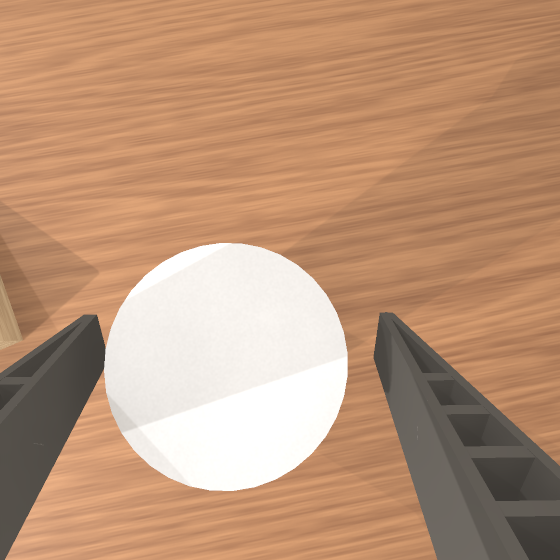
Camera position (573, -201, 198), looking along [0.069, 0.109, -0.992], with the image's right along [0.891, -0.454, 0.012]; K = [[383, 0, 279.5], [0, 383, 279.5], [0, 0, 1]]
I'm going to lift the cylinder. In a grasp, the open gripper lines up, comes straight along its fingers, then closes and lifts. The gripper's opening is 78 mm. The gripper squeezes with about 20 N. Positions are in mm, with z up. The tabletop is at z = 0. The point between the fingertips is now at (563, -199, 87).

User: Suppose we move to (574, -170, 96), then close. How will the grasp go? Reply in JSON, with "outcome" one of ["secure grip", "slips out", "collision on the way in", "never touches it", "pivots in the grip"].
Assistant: {"outcome": "slips out"}

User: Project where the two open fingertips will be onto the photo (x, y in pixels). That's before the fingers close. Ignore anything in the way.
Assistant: (84, 225) and (369, 224)

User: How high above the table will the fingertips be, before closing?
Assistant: 96 mm

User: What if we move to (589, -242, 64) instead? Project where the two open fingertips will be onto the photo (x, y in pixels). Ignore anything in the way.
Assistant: (255, 415) and (484, 413)

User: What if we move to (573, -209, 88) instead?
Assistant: (151, 354) and (426, 351)

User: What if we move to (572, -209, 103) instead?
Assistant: (126, 358) and (446, 355)

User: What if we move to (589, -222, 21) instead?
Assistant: (242, 353) and (412, 351)

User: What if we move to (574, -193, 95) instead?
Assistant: (119, 298) and (408, 296)

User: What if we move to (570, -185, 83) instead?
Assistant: (114, 285) and (372, 283)

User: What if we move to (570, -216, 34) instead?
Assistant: (191, 364) and (377, 363)
